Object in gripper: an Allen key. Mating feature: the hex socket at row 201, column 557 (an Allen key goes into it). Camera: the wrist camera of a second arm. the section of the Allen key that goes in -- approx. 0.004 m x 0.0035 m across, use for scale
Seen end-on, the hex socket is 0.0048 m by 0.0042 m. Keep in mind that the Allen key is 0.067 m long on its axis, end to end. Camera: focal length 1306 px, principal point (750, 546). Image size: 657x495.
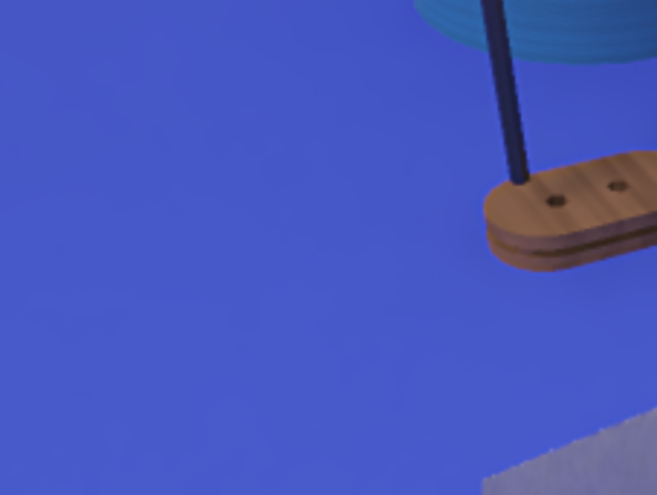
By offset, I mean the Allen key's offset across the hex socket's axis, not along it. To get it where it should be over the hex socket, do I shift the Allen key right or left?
right
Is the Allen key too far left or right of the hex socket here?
left
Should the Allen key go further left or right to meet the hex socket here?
right
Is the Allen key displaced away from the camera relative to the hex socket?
No
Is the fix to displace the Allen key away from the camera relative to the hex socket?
Yes
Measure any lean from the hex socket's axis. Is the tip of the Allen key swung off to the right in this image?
Yes.
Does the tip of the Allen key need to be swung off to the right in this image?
No.
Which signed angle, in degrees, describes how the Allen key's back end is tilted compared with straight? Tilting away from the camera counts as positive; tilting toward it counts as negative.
+6°
